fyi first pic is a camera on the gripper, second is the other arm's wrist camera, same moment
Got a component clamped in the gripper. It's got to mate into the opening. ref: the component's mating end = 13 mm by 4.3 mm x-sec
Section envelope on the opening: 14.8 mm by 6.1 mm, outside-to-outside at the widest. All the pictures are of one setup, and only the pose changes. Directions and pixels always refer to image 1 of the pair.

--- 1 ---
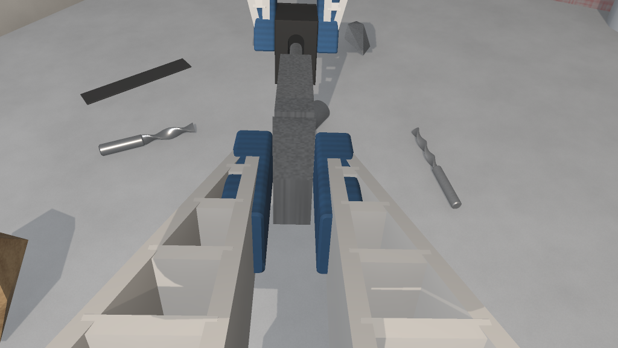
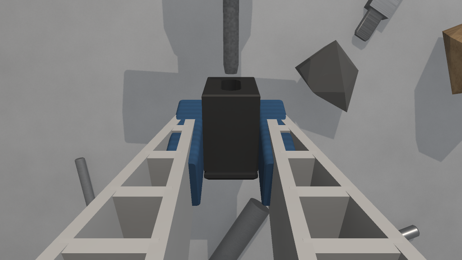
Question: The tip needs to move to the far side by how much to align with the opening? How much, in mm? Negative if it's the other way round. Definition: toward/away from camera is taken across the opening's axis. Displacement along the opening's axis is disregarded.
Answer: 0.0

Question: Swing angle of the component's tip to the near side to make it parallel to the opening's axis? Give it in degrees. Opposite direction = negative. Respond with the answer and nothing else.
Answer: 0

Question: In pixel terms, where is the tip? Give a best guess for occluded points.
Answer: (295,58)

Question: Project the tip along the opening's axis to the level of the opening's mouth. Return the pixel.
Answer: (295,54)

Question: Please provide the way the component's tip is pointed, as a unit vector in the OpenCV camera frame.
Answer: [-0.02, -0.56, 0.83]

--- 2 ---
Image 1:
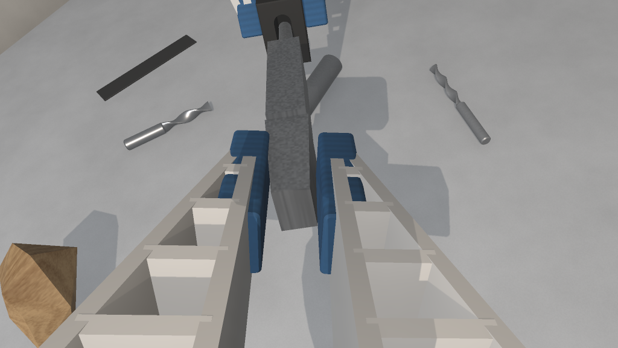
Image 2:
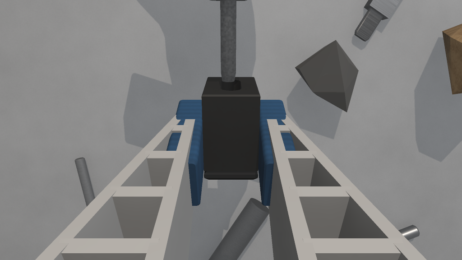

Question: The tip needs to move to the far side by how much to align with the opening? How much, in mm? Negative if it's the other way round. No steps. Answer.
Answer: +0.2

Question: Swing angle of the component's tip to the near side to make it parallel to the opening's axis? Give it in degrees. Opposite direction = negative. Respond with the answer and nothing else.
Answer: 0

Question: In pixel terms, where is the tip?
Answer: (286,36)

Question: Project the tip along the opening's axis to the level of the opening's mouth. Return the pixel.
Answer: (286,34)

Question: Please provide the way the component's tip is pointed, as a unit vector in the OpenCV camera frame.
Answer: [-0.06, -0.66, 0.75]

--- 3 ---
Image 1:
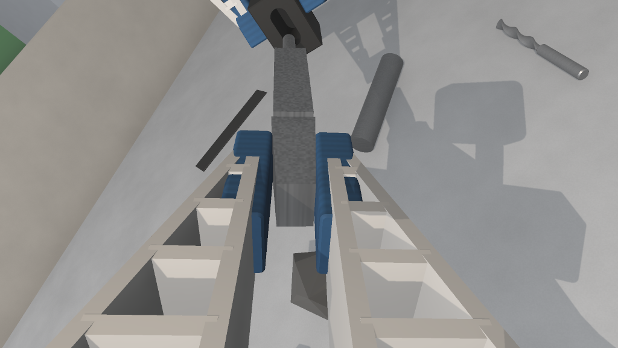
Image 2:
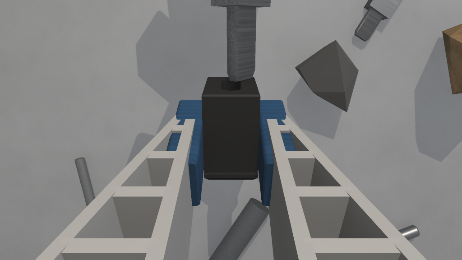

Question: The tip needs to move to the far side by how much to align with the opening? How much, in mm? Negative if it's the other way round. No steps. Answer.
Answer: -7.6

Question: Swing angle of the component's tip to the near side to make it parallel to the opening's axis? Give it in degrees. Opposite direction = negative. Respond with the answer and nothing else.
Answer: -2

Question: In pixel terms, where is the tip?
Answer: (288,49)

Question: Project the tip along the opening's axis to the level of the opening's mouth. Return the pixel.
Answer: (288,48)

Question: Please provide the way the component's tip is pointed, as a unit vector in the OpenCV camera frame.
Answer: [-0.05, -0.60, 0.80]

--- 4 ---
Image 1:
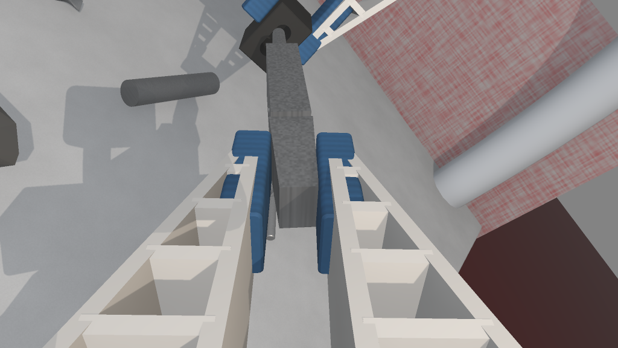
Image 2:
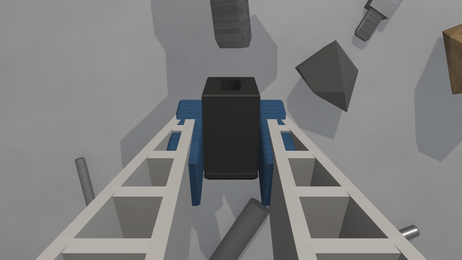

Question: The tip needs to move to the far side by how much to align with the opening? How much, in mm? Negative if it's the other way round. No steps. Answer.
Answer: +3.1

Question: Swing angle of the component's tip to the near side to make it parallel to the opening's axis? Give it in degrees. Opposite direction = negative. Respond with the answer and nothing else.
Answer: -4

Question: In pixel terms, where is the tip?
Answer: (278,43)

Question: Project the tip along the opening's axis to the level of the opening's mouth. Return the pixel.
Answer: (279,33)

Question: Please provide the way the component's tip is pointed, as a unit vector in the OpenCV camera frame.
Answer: [-0.10, -0.63, 0.77]

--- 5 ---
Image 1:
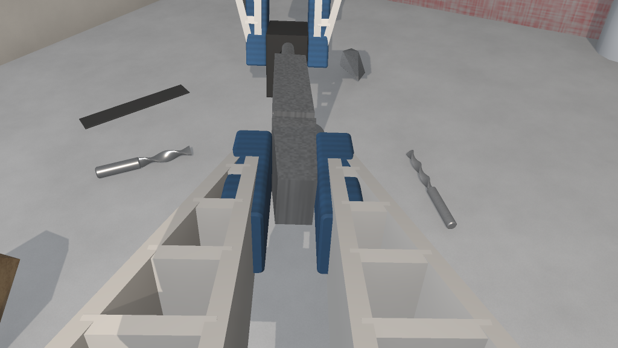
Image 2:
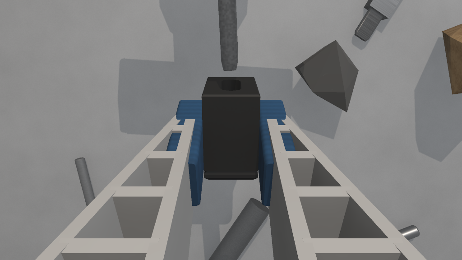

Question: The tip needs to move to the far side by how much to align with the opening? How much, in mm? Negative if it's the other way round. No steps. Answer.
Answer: +5.6

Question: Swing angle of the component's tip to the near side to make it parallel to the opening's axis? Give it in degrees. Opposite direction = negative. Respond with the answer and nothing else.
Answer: -4

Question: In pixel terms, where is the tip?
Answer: (287,57)

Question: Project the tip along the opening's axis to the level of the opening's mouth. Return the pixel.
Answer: (287,53)

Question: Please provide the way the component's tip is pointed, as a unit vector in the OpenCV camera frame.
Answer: [-0.06, -0.56, 0.82]
